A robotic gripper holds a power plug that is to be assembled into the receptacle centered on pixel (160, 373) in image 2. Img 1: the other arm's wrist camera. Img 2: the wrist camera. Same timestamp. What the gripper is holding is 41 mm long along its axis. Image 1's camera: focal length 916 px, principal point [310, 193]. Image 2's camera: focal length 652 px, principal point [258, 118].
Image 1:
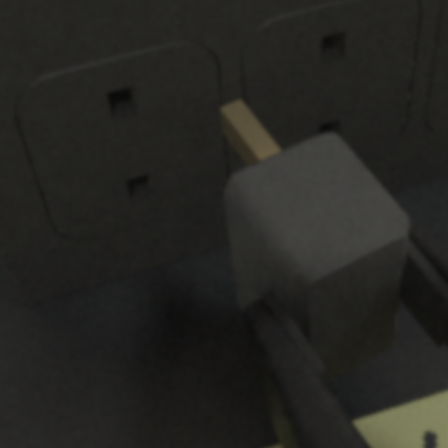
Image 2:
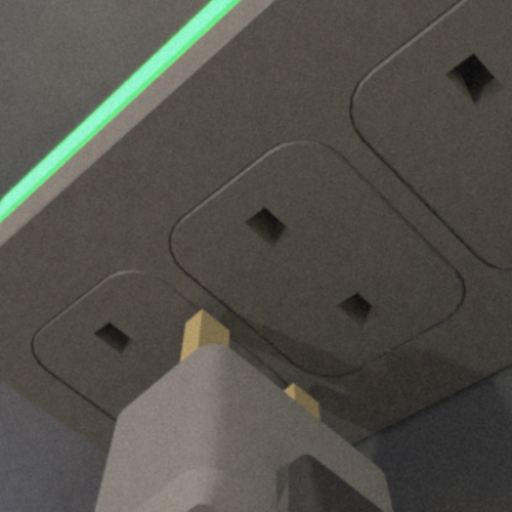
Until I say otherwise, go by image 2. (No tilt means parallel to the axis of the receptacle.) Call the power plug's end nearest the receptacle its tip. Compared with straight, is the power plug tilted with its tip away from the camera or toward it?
It's tilted with its tip away from the camera.
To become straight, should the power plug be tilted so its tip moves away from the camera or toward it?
It should be tilted so its tip moves toward the camera.
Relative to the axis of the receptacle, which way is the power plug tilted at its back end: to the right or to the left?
Right
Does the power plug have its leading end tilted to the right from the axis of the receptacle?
No
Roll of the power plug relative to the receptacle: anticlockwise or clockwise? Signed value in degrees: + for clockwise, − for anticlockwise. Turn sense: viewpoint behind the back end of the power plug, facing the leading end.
-1
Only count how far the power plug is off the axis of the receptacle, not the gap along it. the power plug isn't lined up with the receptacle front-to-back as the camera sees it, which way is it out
forward, toward the camera
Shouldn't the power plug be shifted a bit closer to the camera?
No
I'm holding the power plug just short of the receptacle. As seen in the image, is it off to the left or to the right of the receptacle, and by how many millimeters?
To the right, 16 mm
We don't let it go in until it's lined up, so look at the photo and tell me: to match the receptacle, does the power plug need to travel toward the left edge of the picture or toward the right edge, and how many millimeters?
Toward the left edge, 16 mm
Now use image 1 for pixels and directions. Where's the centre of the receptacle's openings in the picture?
[132, 148]
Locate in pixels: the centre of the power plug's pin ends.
[235, 156]
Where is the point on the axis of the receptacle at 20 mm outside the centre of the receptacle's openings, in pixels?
[163, 233]
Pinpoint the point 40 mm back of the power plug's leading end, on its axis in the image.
[352, 314]
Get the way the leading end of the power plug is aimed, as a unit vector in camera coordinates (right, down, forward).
[-0.52, -0.66, 0.55]
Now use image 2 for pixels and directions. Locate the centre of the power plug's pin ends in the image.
[253, 362]
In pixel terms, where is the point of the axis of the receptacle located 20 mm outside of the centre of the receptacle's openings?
[130, 475]
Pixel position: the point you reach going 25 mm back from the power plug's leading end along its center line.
[254, 489]
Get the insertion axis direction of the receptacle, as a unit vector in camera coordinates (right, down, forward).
[0.10, -0.46, 0.88]
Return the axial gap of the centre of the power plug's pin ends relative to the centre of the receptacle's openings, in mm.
2 mm
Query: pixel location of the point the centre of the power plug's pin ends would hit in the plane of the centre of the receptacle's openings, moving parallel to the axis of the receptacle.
[255, 350]
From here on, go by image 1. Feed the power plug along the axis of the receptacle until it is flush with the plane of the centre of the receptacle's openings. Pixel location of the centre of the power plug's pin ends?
[230, 147]
